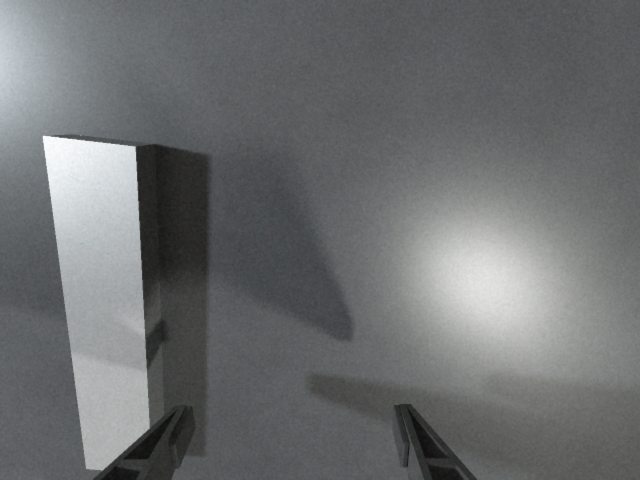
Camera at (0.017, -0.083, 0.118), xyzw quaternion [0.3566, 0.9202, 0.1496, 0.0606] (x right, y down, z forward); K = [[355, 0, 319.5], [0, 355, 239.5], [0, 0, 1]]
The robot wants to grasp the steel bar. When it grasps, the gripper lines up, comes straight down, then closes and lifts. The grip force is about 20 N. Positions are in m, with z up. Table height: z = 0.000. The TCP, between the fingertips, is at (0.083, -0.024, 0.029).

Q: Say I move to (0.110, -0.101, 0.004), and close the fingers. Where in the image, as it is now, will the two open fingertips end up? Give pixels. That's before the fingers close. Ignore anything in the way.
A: (0, 273) and (179, 272)

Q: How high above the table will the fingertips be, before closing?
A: 0.004 m

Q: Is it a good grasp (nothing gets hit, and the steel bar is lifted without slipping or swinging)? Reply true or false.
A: true
